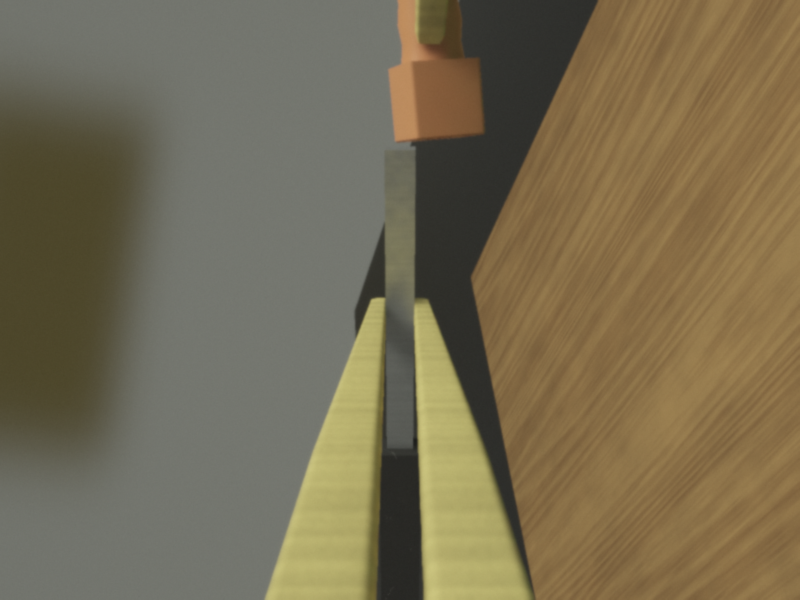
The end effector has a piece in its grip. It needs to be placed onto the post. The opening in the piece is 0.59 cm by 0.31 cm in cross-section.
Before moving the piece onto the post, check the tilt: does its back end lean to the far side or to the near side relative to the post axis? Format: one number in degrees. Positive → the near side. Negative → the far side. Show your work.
If it were straight, the piece would be seen about 77° from end-on
It's seen about 91° from end-on
Its back end leans 91 - 77 = 14° to the far side, so its leading end points to the near side
Final answer: -14
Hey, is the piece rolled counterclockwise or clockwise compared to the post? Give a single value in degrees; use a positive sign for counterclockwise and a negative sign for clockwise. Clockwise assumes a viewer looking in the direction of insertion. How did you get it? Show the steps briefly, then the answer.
Across its leading end, its midline runs from (404,141) to (473,135)
Matched to the post, that would run from (402,142) to (477,135)
So it's rolled about 22° counterclockwise
Final answer: 22
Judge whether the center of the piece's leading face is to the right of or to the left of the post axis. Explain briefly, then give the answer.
Leading end at (439,138), post at (400,148)
Gap along the axis ≈ 3.2 mm
Pushed straight on, it lands at (439,157)
Its miss has a component of 39.4 px right
Scale that way ≈ 5.77 px/mm
Offset = 39.4 / 5.77 = 6.8 mm
Final answer: right
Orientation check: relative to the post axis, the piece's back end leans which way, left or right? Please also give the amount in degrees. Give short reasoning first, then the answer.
Leading end at (439,138)
10 mm back along its center line: (434,77)
If it were straight, that would be at (440,77)
The difference has a component of 6.1 px left
At about 6.09 px/mm, that's 6.1 / 6.09 = 1.0 mm
Its back end leans asin(1.0 / 10) = 6° that way, so its leading end points right
Final answer: left, 6°
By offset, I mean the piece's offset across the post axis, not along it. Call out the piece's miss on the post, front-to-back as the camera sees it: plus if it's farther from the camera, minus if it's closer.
-6.5 mm
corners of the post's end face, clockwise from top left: (384,146), (415,146), (415,149), (384,149)
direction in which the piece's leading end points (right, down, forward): [0.09, 0.98, 0.18]
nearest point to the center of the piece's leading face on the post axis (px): (400,130)
